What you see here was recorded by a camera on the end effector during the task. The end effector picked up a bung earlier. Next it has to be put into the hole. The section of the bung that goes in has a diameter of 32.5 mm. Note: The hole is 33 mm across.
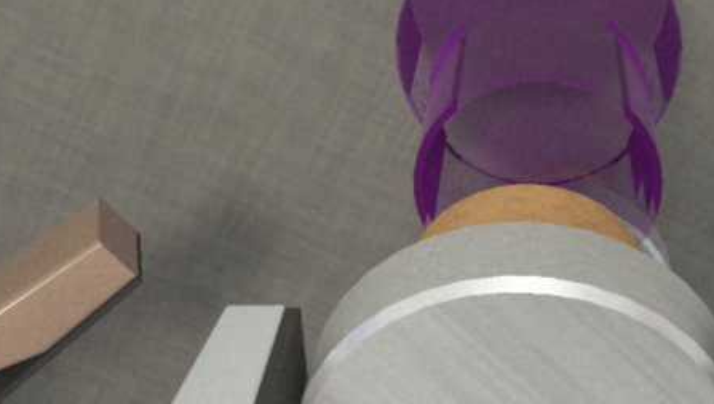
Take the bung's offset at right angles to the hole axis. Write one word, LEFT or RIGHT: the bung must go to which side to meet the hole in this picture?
RIGHT

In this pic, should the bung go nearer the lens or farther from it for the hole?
Farther

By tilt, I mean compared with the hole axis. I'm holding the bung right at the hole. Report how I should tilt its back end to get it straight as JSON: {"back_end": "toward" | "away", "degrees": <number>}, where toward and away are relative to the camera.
{"back_end": "toward", "degrees": 3}
